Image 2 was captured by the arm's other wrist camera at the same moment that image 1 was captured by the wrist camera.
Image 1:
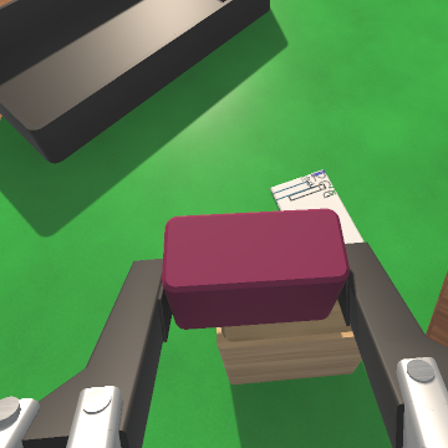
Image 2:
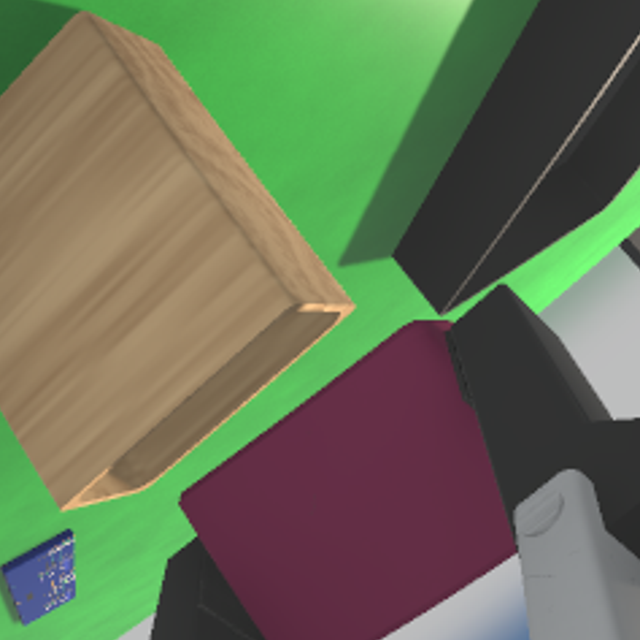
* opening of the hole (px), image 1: (295, 299)
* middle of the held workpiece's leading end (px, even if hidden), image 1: (252, 291)
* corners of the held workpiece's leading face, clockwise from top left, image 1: (180, 267), (318, 258), (327, 316), (178, 327)
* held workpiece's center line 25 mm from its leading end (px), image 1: (254, 254)
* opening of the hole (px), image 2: (208, 410)
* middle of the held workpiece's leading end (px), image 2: (311, 409)
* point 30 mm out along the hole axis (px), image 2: (337, 588)
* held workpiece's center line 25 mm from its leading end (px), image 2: (419, 566)
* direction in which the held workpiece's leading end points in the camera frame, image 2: [-0.56, -0.75, 0.34]
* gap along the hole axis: 9 mm
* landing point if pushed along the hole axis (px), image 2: (271, 355)
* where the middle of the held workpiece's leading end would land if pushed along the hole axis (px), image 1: (252, 301)
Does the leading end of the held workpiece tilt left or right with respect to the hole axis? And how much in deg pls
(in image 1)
left, 3°
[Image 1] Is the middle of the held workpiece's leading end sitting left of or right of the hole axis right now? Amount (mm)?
left, 12 mm
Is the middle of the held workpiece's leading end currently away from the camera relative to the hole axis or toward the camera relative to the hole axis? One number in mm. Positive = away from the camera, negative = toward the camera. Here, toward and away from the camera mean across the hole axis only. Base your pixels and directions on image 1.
-1
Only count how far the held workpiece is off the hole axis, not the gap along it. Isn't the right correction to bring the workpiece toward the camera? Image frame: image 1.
No
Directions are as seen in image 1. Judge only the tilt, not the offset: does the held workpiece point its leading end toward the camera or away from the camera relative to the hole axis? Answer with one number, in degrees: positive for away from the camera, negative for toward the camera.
0
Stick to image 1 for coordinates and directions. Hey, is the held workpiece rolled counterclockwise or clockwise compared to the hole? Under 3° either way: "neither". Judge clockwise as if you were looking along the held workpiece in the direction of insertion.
neither
